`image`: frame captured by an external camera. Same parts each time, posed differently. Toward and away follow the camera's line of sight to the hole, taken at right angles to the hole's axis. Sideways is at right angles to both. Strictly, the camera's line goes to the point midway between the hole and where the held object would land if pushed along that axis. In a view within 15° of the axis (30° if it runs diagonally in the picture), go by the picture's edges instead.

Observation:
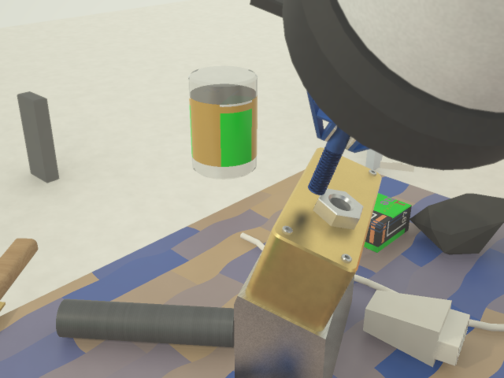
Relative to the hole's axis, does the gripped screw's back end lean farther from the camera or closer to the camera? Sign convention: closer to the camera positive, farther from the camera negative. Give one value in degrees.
0
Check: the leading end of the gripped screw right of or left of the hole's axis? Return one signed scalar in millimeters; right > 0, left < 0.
-11.7
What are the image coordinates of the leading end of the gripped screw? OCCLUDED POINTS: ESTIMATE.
[316, 190]
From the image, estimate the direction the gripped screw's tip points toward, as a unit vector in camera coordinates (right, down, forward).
[-0.31, 0.81, 0.49]

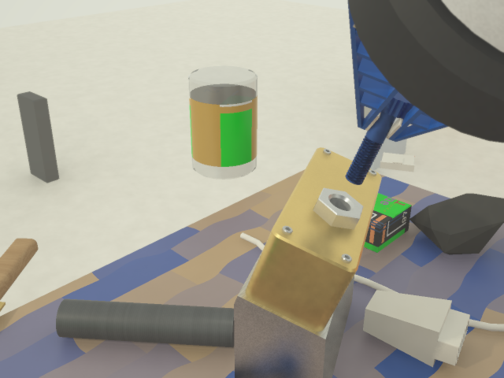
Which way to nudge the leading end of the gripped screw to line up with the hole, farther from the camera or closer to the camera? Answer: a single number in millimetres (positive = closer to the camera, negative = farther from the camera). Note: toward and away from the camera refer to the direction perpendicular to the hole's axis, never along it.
2.4
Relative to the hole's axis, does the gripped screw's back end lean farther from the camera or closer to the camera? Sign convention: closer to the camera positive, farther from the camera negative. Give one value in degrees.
0
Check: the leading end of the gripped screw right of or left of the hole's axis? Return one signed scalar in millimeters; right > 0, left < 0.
0.3
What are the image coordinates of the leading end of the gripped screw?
[353, 179]
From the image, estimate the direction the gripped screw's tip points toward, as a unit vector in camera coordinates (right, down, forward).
[-0.33, 0.80, 0.50]

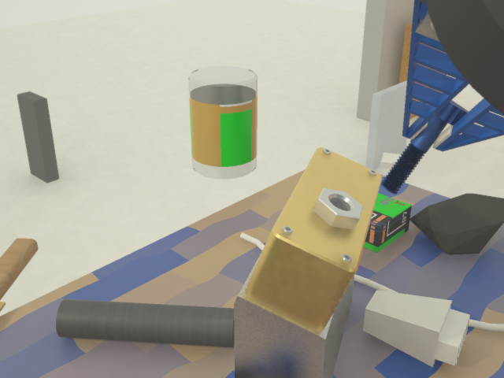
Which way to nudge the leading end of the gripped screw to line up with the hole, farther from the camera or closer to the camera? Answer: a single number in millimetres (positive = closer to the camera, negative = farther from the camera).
-0.9
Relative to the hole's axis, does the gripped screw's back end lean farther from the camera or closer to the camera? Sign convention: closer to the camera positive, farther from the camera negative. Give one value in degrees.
-12
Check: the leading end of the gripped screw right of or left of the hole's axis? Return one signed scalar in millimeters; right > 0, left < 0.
14.3
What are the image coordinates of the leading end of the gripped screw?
[388, 188]
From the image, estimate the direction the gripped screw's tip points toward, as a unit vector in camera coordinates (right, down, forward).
[-0.49, 0.80, 0.34]

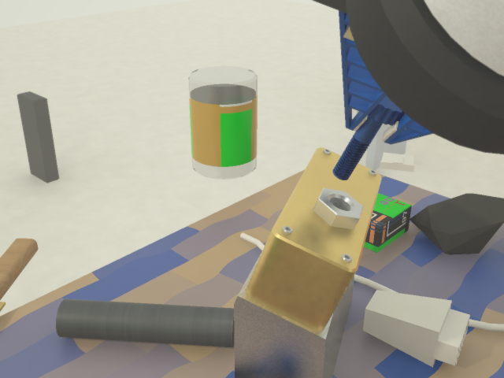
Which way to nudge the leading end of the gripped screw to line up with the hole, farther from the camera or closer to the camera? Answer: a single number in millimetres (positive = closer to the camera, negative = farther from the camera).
10.1
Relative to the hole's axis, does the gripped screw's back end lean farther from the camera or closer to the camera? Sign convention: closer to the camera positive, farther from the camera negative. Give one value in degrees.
6
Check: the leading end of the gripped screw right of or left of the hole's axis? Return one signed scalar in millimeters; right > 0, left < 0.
-5.6
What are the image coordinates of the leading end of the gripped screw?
[340, 174]
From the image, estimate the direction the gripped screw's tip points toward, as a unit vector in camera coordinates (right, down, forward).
[-0.36, 0.72, 0.59]

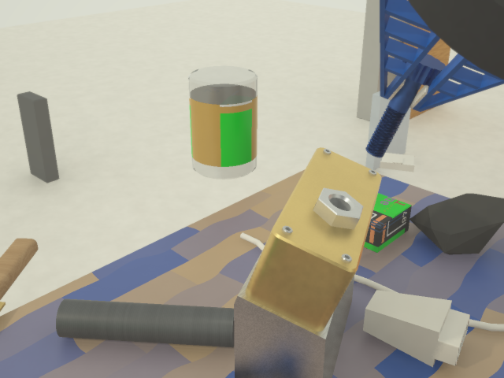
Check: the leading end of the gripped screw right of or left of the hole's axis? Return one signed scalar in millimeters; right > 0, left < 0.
2.8
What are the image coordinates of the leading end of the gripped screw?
[374, 152]
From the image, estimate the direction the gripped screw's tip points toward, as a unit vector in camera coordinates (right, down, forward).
[-0.33, 0.80, 0.50]

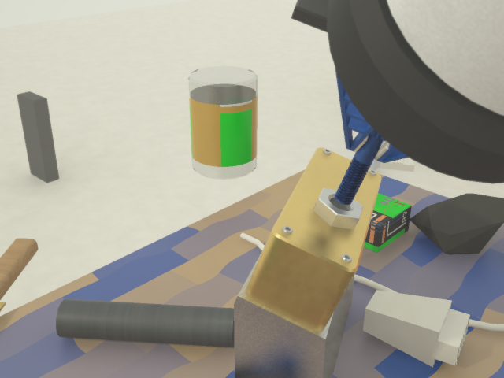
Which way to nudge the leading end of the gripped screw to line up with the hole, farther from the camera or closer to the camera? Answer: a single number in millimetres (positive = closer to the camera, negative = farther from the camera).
0.0
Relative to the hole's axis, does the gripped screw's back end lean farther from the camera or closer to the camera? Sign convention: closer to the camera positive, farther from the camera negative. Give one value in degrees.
0
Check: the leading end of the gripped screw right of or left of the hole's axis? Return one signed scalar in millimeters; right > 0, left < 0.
0.0
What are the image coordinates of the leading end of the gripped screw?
[342, 199]
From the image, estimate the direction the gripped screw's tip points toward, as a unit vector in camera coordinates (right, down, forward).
[-0.32, 0.80, 0.50]

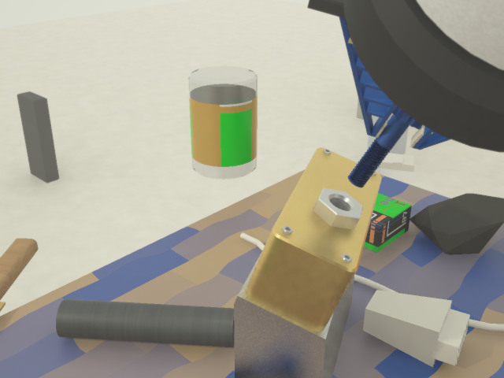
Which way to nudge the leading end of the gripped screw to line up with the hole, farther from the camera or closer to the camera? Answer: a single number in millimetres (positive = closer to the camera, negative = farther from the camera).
2.4
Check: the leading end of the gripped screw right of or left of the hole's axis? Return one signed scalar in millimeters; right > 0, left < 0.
1.3
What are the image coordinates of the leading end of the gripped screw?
[355, 181]
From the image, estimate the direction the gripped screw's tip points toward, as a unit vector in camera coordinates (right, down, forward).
[-0.47, 0.74, 0.48]

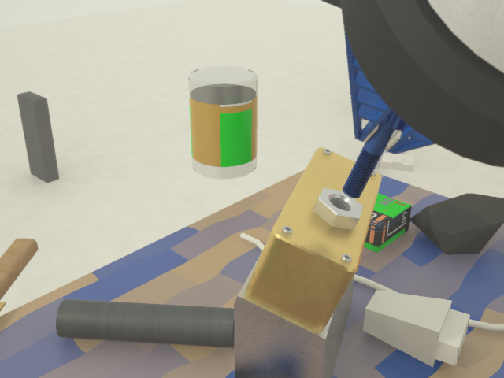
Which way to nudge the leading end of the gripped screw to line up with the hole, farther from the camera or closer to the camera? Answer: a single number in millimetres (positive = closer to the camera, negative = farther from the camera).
-8.3
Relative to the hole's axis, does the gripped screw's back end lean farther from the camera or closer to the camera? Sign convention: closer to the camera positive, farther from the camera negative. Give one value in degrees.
0
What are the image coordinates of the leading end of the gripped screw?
[351, 192]
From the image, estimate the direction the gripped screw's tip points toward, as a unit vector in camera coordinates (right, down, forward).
[-0.32, 0.80, 0.50]
